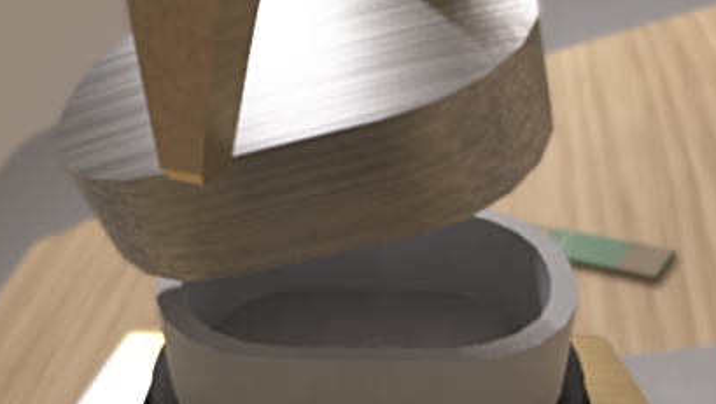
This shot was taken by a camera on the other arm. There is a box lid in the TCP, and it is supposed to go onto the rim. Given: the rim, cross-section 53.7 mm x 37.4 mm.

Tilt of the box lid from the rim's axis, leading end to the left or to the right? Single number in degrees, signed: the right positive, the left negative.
15
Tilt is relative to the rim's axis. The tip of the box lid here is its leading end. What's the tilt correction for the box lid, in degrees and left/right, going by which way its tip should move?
15° left
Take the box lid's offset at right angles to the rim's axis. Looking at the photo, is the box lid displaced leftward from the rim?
Yes
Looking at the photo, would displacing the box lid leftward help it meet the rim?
No
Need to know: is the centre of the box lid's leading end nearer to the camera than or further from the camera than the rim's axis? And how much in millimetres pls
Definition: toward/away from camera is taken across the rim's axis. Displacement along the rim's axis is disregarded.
Further, 4.8 mm
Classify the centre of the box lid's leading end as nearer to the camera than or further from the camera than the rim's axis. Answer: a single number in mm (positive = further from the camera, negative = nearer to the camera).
4.8
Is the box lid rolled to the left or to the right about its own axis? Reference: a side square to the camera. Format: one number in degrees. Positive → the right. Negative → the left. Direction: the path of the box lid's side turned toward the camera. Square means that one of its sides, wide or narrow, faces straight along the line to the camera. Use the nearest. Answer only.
-12
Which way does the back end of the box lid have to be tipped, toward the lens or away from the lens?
Away from the lens
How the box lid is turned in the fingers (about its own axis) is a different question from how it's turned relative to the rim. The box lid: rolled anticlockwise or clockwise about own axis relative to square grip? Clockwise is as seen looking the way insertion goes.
Anticlockwise
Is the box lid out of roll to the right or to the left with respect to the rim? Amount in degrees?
Right, 2°
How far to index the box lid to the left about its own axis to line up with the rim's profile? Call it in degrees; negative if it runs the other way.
2
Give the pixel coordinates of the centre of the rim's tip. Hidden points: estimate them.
(366, 268)
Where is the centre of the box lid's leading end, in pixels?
(321, 144)
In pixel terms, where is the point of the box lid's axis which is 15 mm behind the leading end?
(282, 43)
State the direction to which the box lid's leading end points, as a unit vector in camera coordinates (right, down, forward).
[0.25, 0.64, 0.72]
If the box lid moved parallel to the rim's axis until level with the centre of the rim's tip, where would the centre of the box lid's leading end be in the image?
(324, 250)
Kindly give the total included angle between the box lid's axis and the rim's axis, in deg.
20°
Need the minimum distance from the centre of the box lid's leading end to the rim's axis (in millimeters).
7.2 mm
